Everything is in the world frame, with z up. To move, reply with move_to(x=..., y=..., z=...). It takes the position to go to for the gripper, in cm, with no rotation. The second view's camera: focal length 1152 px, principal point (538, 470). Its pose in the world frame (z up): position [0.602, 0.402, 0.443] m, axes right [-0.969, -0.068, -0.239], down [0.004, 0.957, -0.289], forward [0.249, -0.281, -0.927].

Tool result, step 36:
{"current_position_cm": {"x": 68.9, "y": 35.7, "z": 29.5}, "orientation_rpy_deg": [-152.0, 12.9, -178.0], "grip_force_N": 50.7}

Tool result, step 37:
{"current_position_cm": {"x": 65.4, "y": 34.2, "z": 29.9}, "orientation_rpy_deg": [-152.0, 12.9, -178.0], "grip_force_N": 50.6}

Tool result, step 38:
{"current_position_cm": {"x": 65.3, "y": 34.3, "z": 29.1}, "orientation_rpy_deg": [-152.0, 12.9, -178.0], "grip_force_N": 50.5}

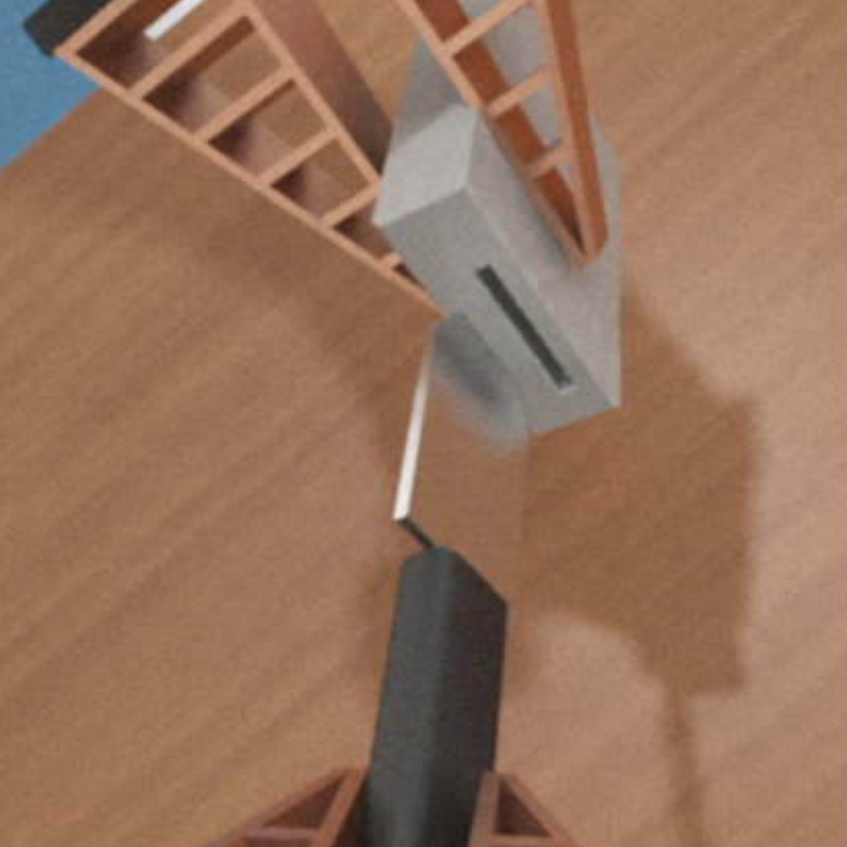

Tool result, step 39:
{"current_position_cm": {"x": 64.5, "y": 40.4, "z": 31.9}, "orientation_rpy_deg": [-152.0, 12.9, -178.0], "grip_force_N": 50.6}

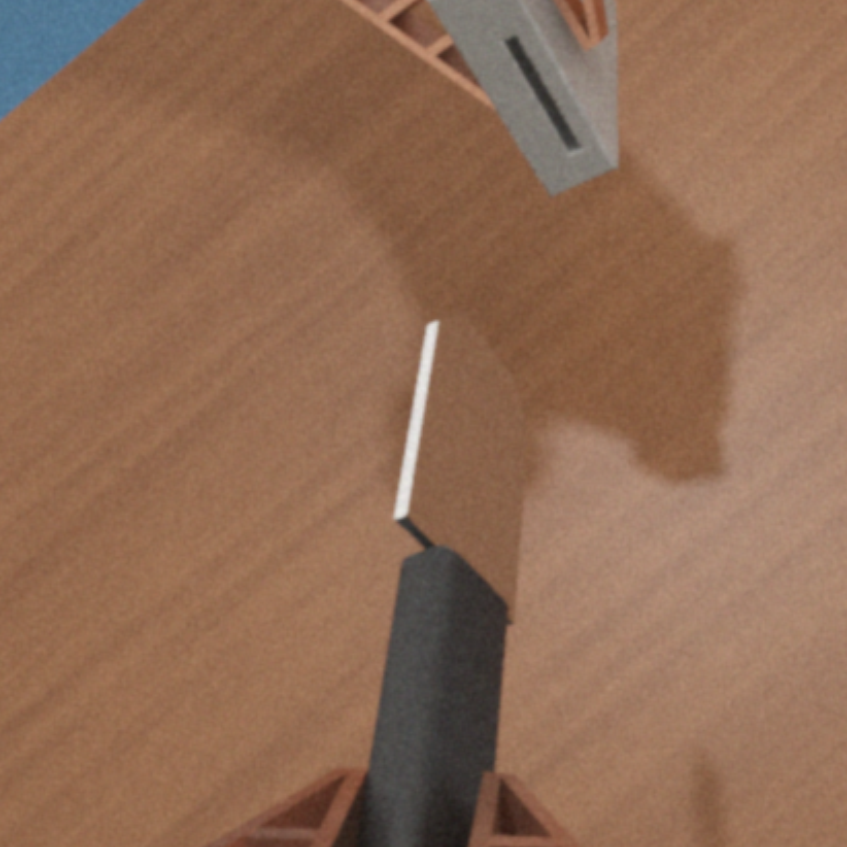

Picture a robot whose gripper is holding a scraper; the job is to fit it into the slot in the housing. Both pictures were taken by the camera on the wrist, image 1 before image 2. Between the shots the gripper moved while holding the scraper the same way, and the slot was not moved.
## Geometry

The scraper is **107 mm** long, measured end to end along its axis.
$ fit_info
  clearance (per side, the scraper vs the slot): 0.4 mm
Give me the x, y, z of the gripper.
{"x": 64.5, "y": 40.4, "z": 31.9}

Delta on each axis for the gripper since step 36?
{"x": -4.4, "y": 4.7, "z": 2.4}
